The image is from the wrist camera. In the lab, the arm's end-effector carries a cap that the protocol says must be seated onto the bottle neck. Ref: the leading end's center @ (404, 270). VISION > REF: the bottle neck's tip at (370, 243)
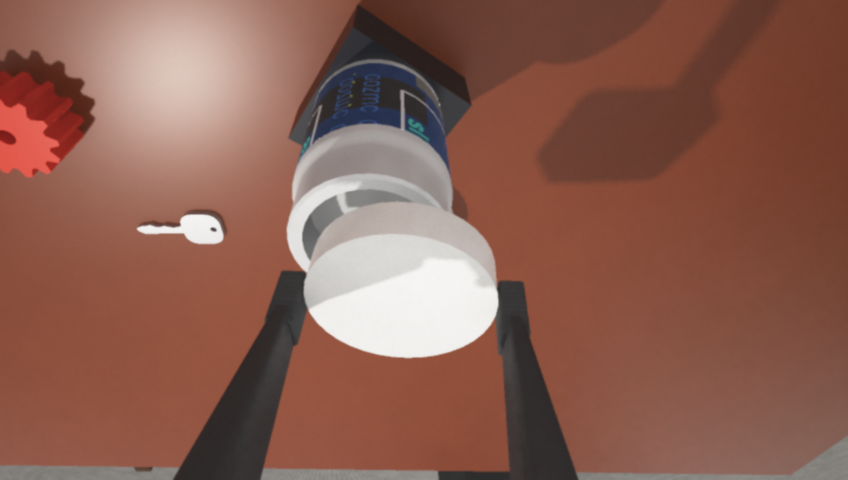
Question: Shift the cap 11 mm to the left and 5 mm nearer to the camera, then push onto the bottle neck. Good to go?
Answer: No. Tilt the cap's rear end 4.6° to the right and 2.5° nearer to the camera, pivoting on its leading end. Then make that move, and push it straight on.
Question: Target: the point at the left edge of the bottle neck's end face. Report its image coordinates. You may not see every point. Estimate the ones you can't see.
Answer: (290, 241)
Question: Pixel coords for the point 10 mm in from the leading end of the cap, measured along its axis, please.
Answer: (401, 295)
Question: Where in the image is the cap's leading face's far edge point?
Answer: (401, 324)
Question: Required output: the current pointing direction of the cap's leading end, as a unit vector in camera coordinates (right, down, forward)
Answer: [0.04, -0.69, 0.72]
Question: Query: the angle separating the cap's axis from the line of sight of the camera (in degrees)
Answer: 48.0°
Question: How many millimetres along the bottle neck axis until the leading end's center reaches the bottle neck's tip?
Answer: 7 mm
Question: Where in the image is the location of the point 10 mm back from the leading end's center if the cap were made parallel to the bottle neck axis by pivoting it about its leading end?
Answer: (404, 294)
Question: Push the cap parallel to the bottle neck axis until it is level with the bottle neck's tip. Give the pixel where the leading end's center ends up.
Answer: (404, 254)
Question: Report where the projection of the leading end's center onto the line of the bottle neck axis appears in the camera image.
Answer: (369, 259)
